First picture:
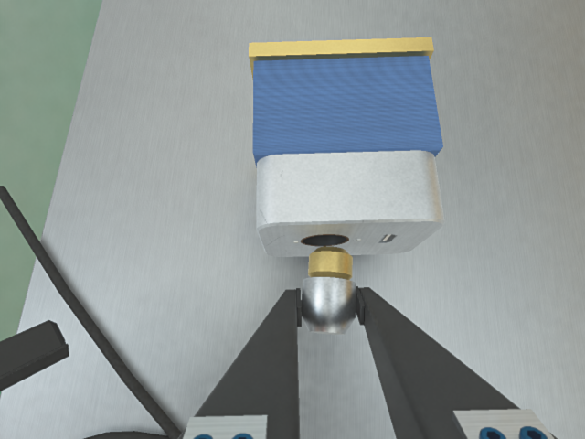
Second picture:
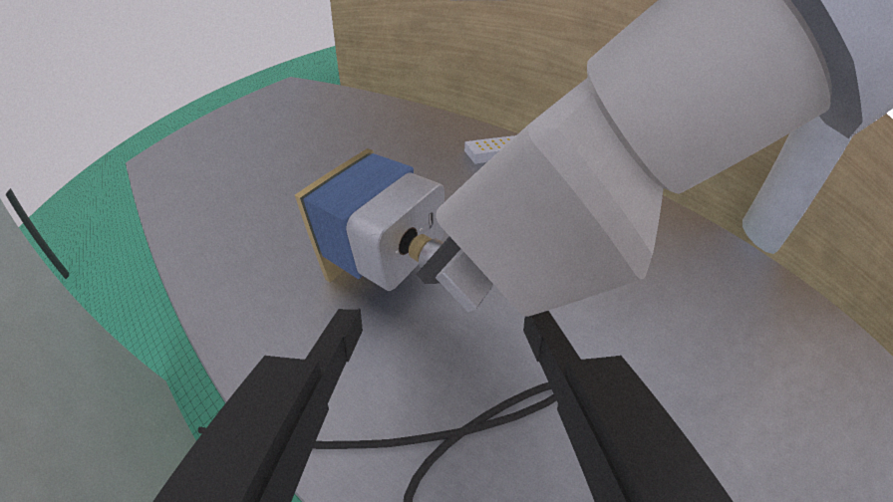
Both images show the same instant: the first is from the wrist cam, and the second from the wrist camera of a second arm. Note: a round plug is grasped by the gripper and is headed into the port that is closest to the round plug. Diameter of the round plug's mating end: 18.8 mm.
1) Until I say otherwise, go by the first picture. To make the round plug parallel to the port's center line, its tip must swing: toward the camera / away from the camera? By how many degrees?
3 deg toward
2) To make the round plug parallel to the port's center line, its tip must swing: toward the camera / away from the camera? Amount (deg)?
3 deg toward
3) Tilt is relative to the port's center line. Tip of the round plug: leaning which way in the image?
Right
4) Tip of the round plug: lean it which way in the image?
Left
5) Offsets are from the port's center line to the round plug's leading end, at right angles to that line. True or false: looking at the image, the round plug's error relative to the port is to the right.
True
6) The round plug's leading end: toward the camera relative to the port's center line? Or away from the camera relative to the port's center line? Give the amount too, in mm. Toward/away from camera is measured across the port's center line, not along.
3.8 mm away
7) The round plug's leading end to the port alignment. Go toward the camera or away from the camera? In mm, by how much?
3.8 mm toward
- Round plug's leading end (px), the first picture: (331, 250)
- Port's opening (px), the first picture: (324, 240)
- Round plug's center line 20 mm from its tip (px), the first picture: (328, 296)
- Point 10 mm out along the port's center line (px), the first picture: (325, 263)
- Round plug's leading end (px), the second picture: (415, 244)
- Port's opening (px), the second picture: (408, 241)
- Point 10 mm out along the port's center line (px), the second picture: (419, 247)
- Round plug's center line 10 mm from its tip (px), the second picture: (425, 250)
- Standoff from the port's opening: 3.7 mm
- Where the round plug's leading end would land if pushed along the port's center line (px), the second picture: (411, 242)
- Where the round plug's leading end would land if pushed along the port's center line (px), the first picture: (330, 242)
